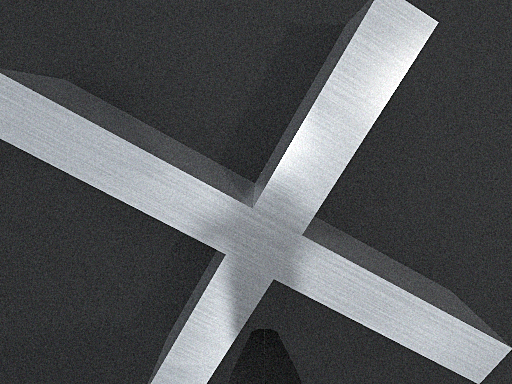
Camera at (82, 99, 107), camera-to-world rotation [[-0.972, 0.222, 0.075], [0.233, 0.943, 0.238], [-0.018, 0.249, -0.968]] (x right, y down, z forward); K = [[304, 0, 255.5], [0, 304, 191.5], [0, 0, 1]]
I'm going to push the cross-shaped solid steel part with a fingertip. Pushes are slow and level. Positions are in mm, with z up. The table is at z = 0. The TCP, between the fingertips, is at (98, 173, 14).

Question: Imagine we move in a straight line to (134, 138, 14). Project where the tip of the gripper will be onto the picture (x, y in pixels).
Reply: (137, 269)

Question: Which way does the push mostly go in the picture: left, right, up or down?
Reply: left

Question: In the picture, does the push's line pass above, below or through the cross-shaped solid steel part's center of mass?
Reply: Below it

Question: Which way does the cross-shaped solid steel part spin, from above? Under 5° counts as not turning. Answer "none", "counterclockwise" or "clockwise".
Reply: clockwise
